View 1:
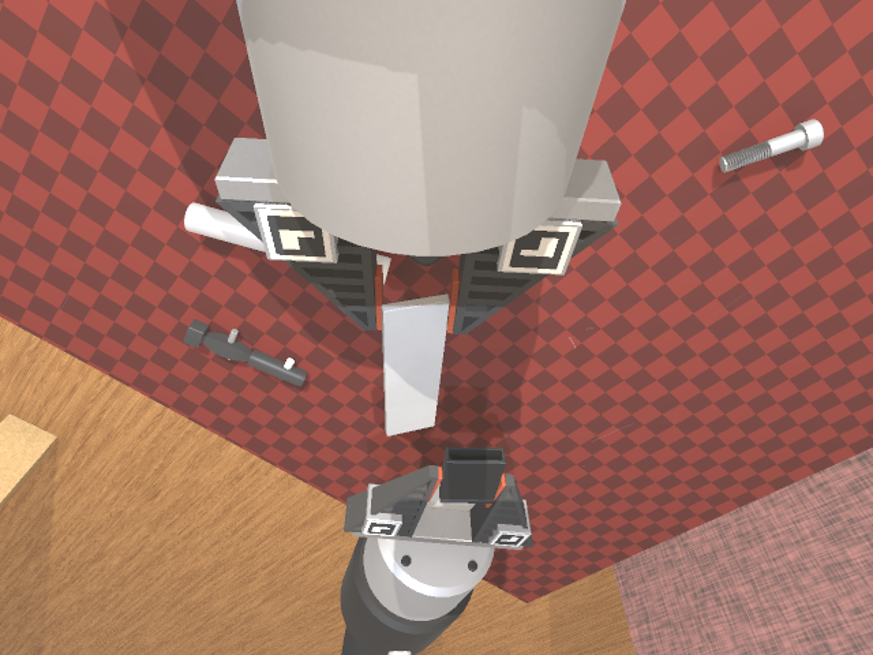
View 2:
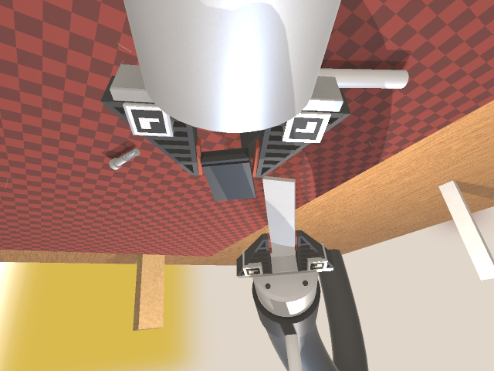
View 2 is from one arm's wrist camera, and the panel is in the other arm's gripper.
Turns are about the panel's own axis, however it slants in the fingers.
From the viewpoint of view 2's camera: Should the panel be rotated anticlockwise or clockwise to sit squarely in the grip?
anticlockwise
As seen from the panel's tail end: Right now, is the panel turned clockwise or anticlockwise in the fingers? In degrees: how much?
16 deg anticlockwise
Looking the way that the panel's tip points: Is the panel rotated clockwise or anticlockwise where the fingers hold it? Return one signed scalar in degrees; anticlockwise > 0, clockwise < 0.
16
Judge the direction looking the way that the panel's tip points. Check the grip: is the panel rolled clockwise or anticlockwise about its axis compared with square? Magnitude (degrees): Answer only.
16 deg anticlockwise
